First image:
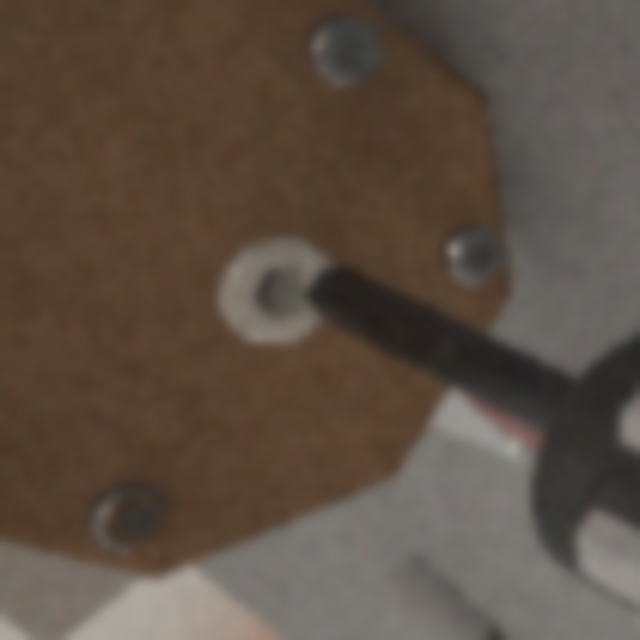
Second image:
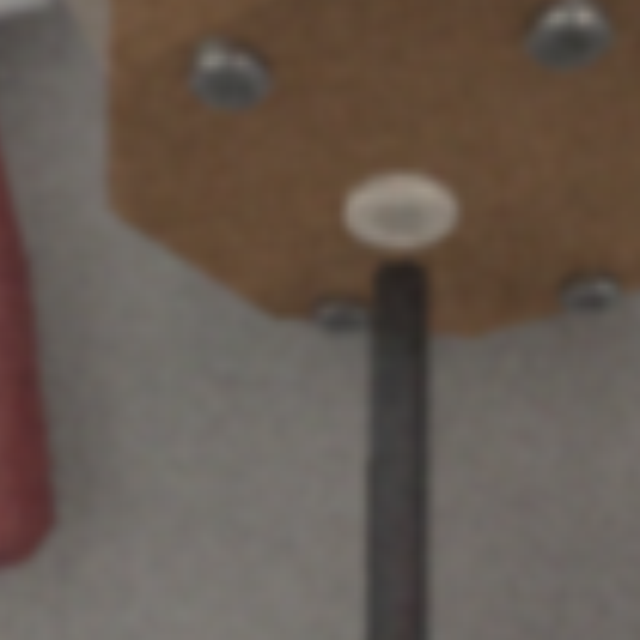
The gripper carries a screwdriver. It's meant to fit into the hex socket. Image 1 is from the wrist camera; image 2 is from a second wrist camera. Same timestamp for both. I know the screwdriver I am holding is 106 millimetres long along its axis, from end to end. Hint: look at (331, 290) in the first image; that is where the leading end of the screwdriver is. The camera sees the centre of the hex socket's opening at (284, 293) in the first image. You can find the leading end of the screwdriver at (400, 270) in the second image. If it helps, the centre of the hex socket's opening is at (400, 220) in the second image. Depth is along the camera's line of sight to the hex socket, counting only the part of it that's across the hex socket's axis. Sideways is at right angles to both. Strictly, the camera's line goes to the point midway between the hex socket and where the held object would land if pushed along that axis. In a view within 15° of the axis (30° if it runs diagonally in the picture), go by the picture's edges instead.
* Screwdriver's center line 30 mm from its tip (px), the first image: (533, 392)
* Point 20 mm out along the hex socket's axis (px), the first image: (409, 357)
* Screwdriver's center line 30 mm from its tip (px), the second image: (397, 576)
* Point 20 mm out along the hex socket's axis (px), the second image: (400, 422)
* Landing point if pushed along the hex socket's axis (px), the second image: (400, 235)
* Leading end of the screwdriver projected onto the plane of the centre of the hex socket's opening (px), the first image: (309, 280)
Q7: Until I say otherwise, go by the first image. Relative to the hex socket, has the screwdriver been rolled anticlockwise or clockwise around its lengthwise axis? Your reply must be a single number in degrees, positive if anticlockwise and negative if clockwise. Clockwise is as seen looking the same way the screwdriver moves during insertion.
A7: 0.0
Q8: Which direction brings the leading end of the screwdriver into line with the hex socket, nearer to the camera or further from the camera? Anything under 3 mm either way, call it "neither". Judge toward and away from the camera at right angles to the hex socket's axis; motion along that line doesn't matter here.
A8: neither
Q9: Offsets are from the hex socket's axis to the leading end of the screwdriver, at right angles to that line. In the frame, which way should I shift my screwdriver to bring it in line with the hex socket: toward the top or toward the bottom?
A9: bottom
